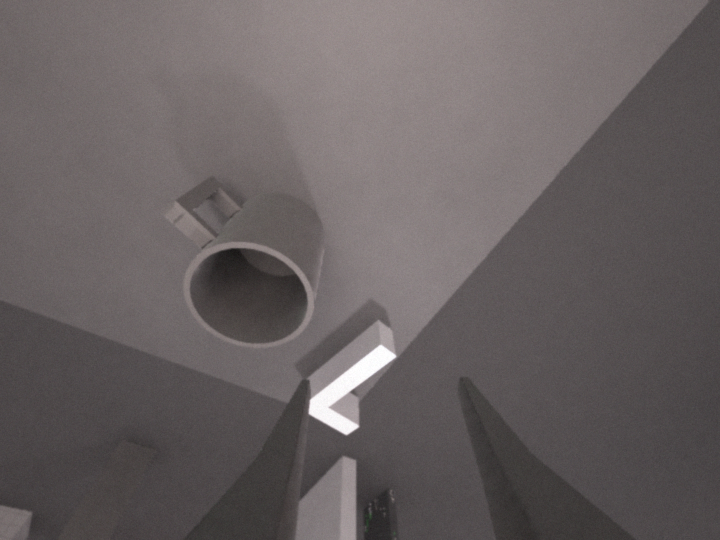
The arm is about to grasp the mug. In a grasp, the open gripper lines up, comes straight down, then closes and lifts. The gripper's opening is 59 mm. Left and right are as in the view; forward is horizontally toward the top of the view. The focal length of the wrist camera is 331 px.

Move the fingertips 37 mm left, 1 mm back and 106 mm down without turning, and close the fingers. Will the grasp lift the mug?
Yes.
